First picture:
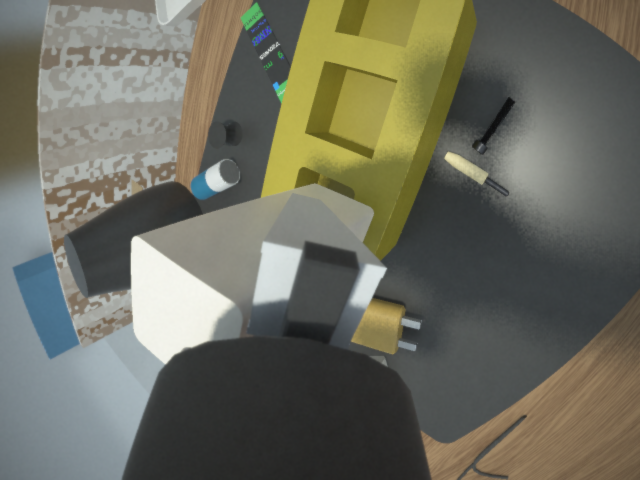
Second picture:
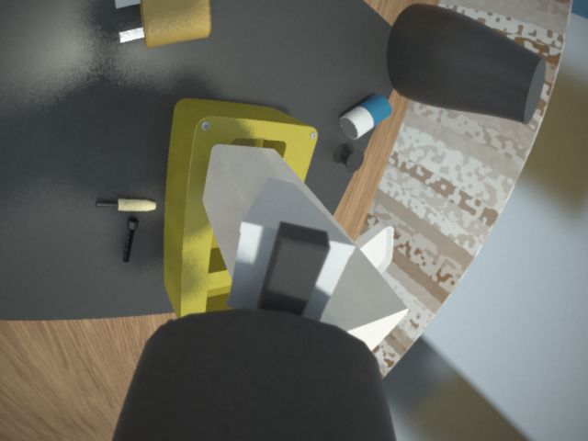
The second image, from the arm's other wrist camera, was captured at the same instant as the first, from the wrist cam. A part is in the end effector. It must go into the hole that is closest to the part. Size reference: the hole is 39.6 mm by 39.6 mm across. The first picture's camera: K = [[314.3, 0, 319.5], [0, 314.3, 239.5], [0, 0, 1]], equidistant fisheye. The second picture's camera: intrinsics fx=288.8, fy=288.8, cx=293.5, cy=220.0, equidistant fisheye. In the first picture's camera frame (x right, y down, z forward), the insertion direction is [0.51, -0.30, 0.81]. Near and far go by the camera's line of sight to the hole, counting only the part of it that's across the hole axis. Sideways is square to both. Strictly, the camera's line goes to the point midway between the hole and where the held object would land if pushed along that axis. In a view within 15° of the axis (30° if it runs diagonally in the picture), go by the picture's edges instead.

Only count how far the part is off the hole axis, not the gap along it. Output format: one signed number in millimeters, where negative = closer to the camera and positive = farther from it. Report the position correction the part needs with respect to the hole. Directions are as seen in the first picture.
11.3
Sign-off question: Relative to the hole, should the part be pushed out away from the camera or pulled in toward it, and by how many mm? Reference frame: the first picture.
Out away from the camera, 11.3 mm
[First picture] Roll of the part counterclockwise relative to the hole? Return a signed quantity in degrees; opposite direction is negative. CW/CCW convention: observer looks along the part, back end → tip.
0
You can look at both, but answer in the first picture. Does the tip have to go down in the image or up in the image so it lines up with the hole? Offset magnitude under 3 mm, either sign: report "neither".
Up
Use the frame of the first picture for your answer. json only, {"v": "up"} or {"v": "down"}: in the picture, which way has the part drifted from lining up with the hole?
{"v": "down"}
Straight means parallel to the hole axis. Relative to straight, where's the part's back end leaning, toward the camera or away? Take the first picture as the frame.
It's leaning toward the camera.
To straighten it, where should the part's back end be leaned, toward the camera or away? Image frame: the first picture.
It should be leaned away from the camera.
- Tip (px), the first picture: [331, 227]
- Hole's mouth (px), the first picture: [318, 207]
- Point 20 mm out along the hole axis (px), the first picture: [299, 214]
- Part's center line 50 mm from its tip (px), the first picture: [287, 255]
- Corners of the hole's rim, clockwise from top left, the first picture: [300, 164], [356, 190], [336, 249], [286, 221]
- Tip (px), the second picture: [239, 176]
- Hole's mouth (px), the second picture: [254, 168]
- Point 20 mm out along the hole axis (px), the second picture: [270, 182]
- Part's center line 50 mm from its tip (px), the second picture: [272, 234]
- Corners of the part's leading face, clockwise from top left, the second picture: [212, 143], [278, 149], [261, 204], [201, 204]
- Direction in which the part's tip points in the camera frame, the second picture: [-0.43, -0.62, 0.66]
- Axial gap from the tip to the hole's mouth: 13.6 mm
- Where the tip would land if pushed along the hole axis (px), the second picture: [230, 167]
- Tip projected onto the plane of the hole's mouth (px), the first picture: [342, 220]
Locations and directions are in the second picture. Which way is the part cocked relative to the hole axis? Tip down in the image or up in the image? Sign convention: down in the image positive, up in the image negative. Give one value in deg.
-8
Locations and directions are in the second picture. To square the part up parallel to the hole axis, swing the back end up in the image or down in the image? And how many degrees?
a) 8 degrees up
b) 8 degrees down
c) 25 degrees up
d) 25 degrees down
a
